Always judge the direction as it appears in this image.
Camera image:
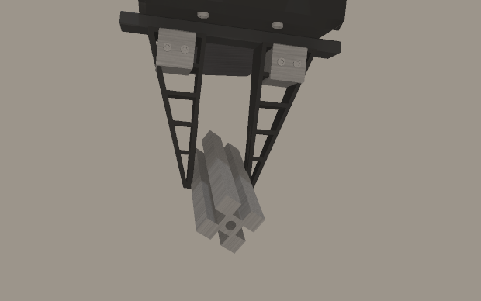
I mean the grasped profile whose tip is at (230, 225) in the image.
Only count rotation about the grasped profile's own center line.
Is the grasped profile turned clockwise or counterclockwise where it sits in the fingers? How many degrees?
29° clockwise
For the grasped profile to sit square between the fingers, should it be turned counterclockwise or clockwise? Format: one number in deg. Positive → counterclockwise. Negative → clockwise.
29
